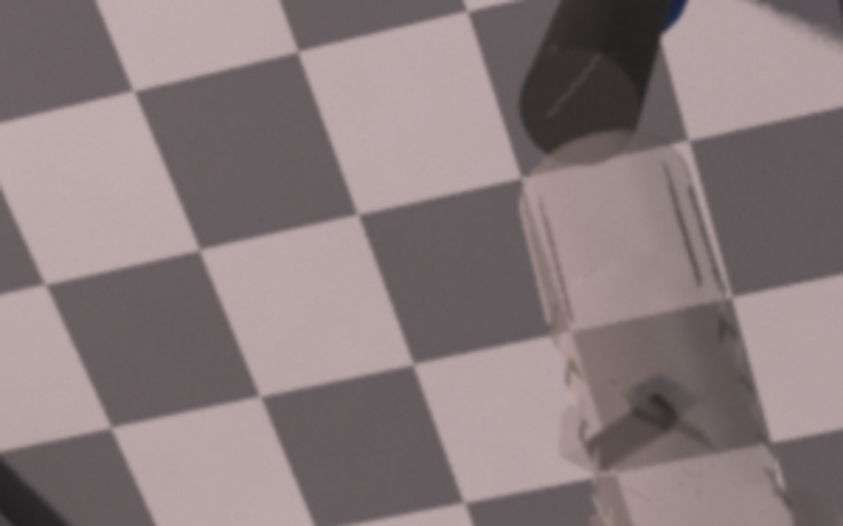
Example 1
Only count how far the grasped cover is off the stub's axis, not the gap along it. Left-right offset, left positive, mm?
-4.6 mm

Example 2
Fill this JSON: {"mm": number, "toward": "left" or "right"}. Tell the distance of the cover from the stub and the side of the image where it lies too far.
{"mm": 4.6, "toward": "right"}

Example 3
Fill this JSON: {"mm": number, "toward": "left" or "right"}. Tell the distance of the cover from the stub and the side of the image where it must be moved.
{"mm": 4.6, "toward": "left"}

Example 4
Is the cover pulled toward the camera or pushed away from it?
pushed

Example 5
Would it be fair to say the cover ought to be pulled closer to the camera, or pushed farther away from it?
pulled

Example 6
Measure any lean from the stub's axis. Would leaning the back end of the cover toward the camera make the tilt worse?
No

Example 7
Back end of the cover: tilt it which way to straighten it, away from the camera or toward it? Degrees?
Toward the camera, 21°

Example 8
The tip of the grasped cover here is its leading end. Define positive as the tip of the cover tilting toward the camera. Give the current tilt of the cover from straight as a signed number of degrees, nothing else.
21

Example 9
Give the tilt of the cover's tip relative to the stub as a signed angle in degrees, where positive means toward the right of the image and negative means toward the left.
-24°

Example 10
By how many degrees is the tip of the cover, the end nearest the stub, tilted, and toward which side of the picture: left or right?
24° to the left

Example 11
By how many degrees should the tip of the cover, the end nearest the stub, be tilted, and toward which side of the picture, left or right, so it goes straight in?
24° to the right
